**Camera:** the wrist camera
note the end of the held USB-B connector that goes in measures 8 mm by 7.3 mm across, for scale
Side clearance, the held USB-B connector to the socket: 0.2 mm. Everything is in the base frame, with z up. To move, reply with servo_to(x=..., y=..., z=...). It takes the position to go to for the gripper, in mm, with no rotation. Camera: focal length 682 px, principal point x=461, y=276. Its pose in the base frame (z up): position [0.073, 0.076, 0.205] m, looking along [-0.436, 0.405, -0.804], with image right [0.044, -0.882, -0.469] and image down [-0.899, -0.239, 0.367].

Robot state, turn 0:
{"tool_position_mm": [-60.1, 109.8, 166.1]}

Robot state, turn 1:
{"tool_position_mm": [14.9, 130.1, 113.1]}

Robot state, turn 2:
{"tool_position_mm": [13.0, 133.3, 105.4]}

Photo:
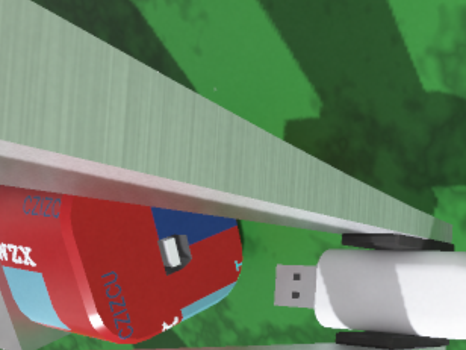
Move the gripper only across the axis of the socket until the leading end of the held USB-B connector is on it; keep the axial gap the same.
servo_to(x=15.3, y=133.6, z=102.6)
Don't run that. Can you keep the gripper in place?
servo_to(x=13.0, y=133.3, z=105.4)
